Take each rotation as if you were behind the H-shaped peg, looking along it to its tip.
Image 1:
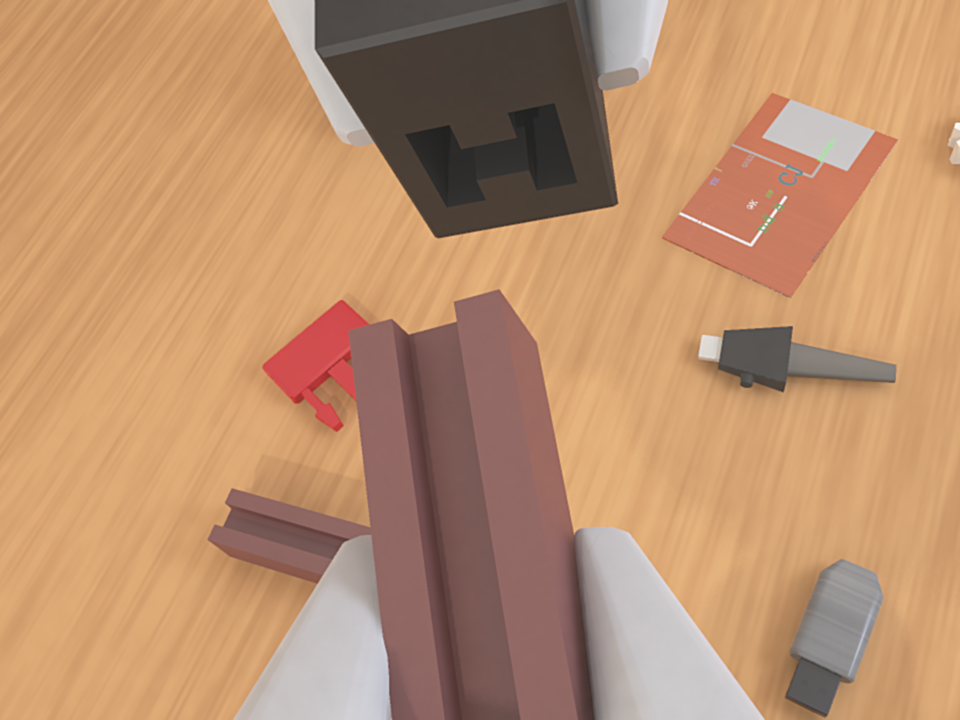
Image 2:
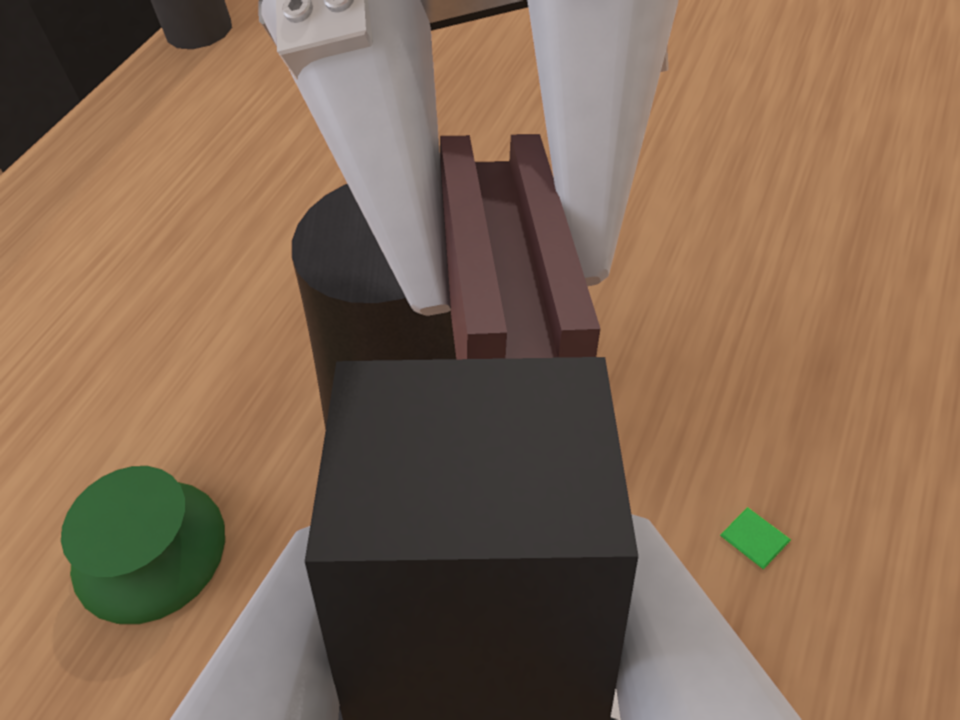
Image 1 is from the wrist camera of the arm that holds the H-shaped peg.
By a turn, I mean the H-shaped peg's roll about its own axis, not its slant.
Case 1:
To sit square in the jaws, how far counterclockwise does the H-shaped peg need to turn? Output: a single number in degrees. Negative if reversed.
-16

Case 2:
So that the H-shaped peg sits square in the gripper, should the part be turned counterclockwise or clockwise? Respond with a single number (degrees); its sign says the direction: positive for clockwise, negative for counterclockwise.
+16

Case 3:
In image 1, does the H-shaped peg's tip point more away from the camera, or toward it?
away
